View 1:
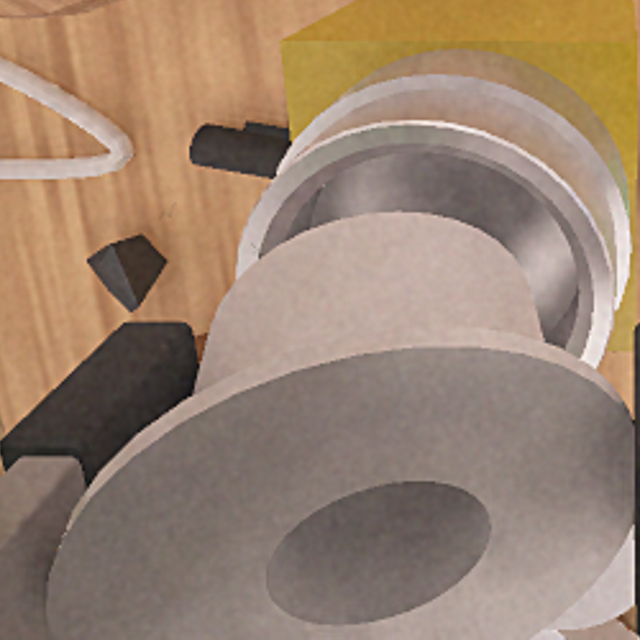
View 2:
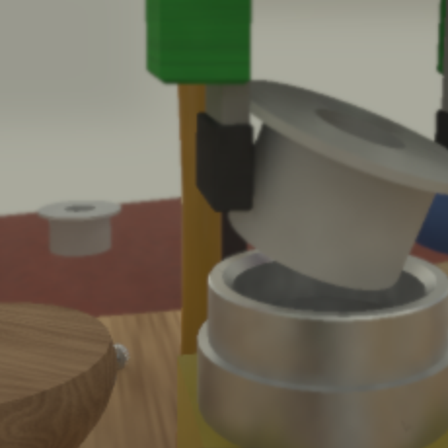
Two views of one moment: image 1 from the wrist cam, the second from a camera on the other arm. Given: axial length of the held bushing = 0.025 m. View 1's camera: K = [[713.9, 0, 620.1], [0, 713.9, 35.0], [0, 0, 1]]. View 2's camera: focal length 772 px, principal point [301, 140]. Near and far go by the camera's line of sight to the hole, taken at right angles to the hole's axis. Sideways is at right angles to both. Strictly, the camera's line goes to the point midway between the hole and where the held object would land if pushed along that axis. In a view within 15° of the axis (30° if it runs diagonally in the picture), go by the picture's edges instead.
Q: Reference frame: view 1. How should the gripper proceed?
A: Swing the held bushing's back end 21° left and 2° towards the camera, pivoting on its leading end. Shift the held bushing 3 mm right and 2 mm towards the camera. Then guide it straight in.
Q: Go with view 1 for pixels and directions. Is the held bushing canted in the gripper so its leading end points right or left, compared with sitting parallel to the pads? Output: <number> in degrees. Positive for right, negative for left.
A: -17
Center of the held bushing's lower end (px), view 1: [381, 337]
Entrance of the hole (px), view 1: [425, 300]
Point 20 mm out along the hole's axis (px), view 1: [372, 421]
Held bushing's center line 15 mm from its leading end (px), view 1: [382, 454]
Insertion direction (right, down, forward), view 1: [0.00, -0.24, 0.97]
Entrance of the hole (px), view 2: [329, 274]
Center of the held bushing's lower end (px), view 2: [314, 241]
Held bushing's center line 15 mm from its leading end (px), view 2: [341, 173]
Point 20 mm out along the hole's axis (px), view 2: [331, 176]
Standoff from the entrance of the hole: 7 mm
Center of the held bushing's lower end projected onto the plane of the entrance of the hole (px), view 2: [313, 275]
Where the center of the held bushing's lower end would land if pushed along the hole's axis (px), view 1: [399, 301]
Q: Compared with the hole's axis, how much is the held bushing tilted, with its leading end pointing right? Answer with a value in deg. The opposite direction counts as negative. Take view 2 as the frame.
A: -20
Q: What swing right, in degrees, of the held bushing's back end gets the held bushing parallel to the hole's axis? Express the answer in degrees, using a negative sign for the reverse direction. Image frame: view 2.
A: -20
